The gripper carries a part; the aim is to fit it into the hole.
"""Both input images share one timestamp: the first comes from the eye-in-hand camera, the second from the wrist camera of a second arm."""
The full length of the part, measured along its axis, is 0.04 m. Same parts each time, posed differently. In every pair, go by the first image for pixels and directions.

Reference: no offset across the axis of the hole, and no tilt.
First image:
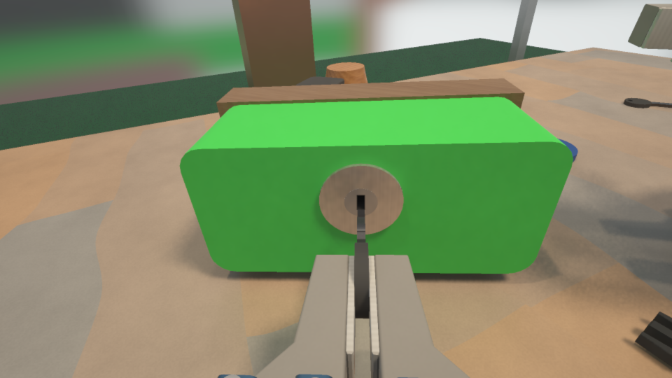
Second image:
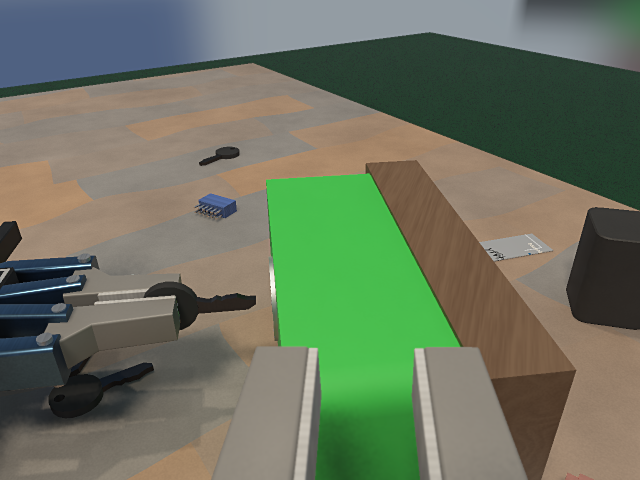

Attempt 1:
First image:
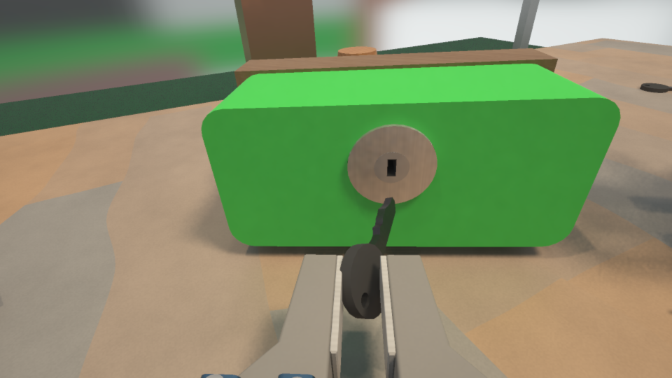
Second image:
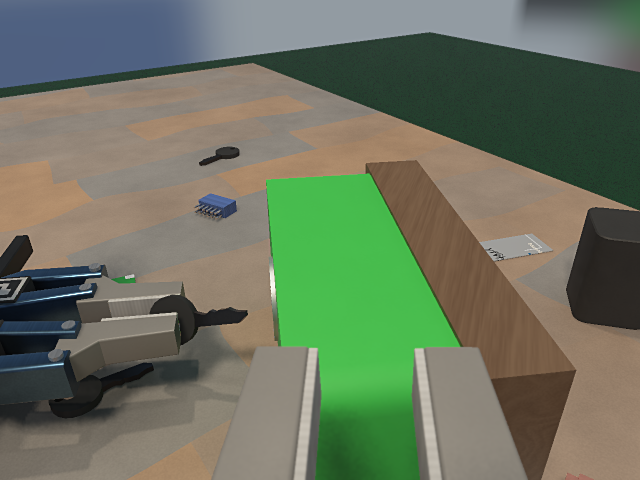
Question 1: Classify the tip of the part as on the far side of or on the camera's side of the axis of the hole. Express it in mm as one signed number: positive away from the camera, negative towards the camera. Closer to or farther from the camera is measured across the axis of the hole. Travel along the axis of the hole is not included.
6.4

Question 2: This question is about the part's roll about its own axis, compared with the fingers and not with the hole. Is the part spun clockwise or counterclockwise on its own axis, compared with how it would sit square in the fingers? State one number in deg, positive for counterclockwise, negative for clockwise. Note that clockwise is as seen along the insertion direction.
29

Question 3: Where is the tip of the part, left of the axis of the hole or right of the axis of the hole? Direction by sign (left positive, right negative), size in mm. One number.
2.2

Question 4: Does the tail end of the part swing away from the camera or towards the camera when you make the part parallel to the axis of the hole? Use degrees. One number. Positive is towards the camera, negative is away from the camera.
11

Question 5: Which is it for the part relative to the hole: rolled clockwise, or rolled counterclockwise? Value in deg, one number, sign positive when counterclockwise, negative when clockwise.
27

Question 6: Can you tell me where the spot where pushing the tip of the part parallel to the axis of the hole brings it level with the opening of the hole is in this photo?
[387, 184]

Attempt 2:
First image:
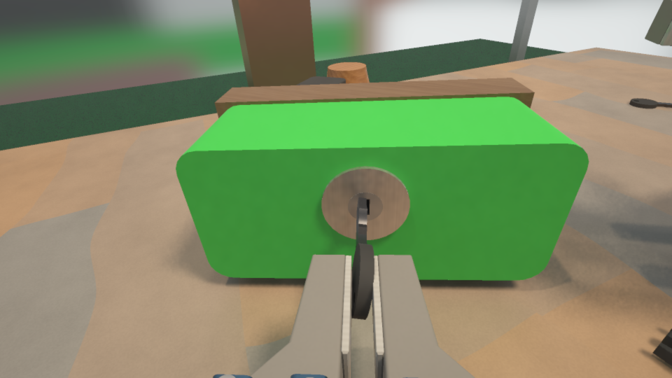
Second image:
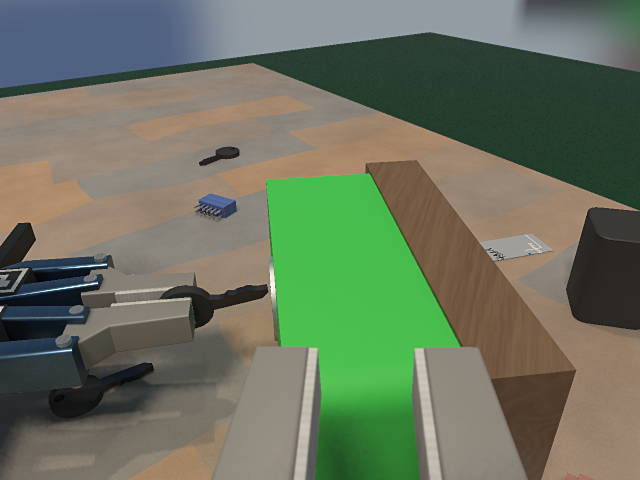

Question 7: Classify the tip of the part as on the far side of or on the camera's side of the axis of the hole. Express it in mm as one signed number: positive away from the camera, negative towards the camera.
-4.0

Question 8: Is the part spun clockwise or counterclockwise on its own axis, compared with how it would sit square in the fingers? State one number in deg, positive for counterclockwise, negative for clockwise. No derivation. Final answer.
-10

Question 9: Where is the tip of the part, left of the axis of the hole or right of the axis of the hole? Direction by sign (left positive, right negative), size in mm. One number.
1.1

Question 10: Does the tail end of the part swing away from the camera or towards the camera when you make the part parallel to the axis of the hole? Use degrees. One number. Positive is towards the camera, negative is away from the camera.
12

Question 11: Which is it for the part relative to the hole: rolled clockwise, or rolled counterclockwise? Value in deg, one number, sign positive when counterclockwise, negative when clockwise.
-10

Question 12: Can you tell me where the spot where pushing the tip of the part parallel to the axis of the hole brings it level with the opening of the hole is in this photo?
[362, 197]
